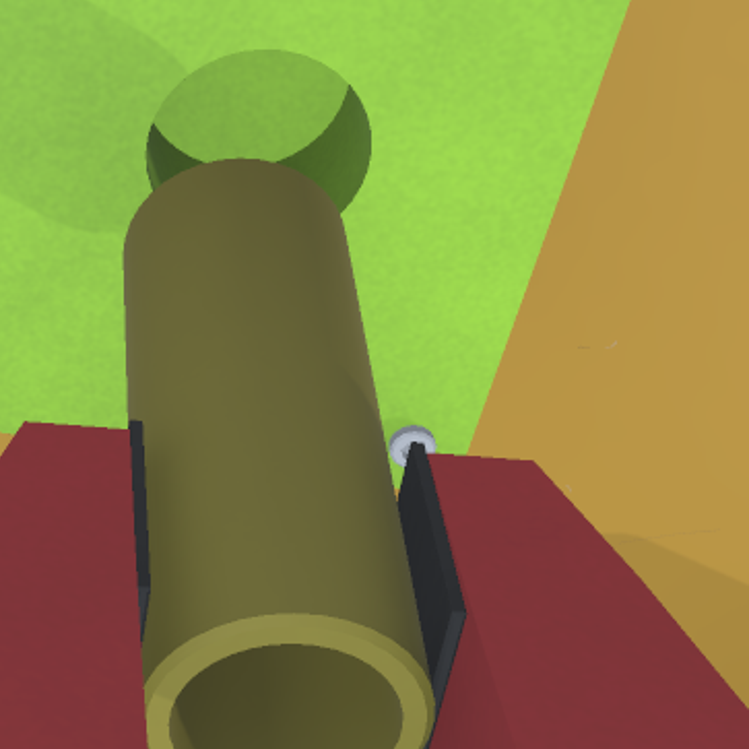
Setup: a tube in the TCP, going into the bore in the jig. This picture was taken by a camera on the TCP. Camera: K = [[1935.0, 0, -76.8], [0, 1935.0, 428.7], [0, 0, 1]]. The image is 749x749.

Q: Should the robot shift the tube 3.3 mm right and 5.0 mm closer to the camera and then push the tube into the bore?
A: Not yet. Swing the tube's back end 4 deg closer to the camera, pivoting on its tip. Then make that move, and guide it straight in.
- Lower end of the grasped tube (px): (234, 253)
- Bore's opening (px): (258, 153)
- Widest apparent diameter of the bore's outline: 227 px
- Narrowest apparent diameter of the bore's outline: 198 px
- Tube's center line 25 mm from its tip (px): (253, 437)
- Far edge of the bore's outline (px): (271, 248)
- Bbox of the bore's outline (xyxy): [146, 49, 370, 250]
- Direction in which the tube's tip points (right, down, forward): [0.06, -0.63, 0.77]
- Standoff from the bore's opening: 8.0 mm
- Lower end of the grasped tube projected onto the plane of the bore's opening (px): (228, 208)
